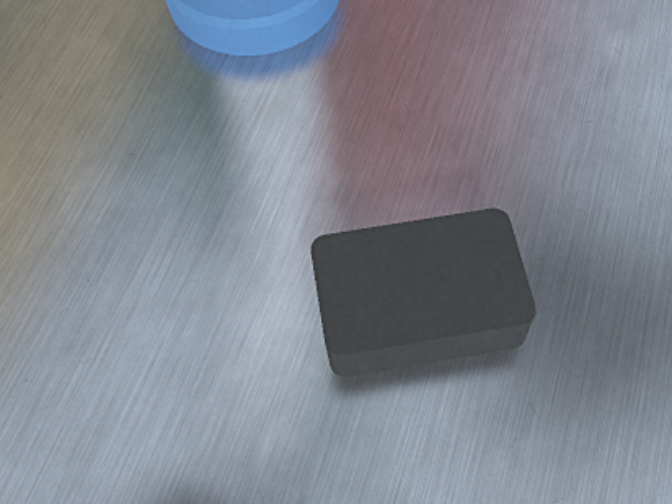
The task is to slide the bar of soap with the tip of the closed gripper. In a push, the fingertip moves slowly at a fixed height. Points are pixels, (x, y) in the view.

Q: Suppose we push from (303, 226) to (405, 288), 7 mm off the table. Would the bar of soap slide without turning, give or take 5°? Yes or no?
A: No
